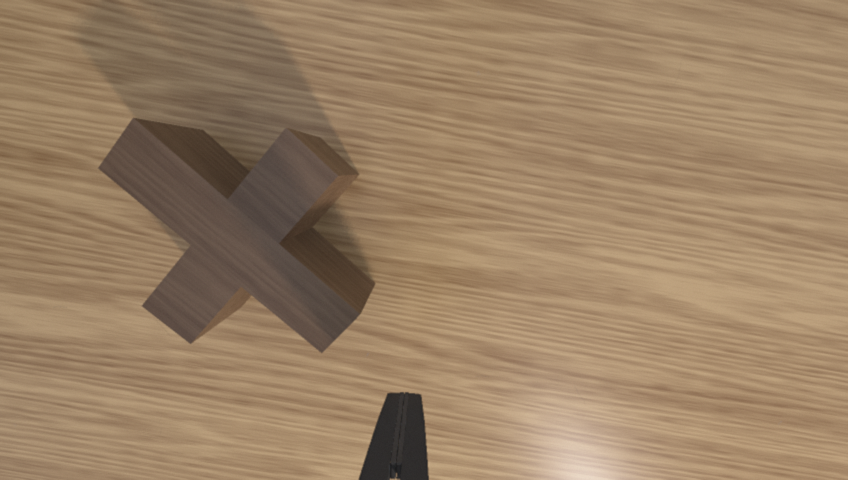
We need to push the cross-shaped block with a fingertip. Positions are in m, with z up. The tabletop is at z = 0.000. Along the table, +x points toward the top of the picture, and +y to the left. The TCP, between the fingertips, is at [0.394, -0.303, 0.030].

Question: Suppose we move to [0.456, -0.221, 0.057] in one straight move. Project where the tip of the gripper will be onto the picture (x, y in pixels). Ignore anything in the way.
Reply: [126, 279]

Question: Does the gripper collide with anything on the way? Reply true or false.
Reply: false

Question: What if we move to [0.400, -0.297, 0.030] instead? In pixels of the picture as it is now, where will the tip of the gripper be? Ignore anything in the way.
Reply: [387, 387]

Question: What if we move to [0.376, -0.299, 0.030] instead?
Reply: [395, 433]

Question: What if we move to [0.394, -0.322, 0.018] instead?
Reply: [447, 380]

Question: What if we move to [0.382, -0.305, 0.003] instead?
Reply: [412, 382]
